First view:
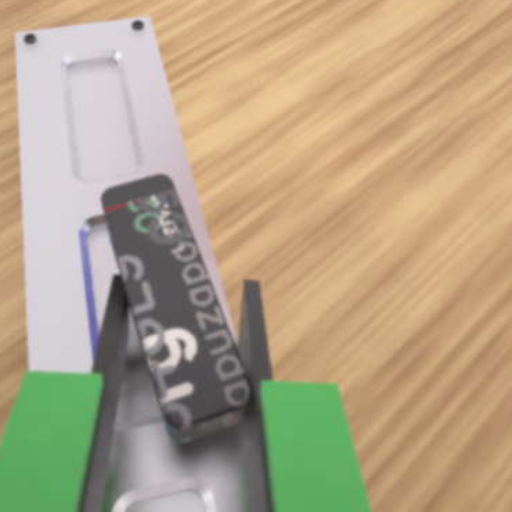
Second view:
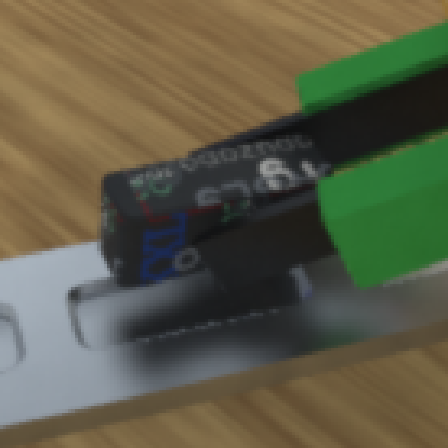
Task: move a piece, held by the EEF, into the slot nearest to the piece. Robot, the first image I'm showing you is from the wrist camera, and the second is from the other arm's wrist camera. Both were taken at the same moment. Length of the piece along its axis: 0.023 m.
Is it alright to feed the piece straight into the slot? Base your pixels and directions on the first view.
No. Swing the piece's tail end 5° away from the viewer, pivoting on its lower end. Turn it 7° clockwise, as seen from its tail end. Move the piece 10 mm to the left and 8 mm away from the viewer. Then guide it straight in.
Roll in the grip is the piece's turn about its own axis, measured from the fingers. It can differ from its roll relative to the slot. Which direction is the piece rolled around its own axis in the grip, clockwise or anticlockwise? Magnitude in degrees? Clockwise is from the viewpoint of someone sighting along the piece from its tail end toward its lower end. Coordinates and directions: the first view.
Anticlockwise, 21°
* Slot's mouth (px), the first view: (130, 305)
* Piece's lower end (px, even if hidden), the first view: (170, 318)
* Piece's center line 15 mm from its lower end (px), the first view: (169, 298)
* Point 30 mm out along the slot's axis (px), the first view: (119, 248)
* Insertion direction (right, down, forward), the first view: [-0.01, 0.60, 0.80]
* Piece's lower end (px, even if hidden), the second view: (211, 244)
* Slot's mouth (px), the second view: (189, 294)
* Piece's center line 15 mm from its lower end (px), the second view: (217, 199)
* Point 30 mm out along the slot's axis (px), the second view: (188, 205)
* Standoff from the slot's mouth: 6 mm
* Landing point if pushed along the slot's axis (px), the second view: (210, 261)
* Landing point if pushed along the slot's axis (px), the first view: (171, 328)
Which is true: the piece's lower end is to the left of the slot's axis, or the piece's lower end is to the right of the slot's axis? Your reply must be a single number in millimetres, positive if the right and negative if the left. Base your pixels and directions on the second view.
5
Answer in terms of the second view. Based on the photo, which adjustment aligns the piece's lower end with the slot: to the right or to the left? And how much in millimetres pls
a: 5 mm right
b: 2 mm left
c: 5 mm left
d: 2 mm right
c
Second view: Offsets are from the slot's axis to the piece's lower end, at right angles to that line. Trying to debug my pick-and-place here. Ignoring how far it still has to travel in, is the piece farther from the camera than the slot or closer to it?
Farther
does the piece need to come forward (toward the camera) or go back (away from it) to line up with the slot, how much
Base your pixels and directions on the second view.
forward, 11 mm
